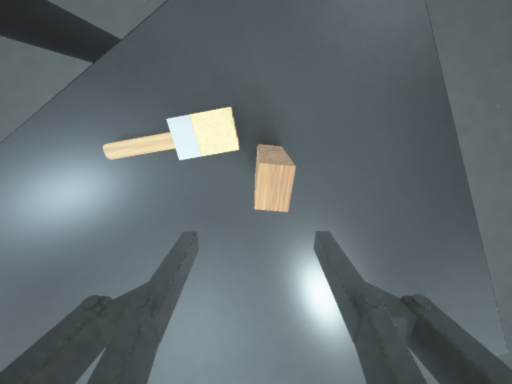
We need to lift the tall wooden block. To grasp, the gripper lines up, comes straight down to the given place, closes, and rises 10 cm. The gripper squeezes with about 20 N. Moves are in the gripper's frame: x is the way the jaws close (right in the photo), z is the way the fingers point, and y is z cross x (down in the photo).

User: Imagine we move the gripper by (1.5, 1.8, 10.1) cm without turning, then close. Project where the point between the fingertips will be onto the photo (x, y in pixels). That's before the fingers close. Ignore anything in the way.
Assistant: (270, 196)

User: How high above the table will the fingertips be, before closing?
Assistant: 6.0 cm

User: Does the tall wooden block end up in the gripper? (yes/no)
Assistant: yes
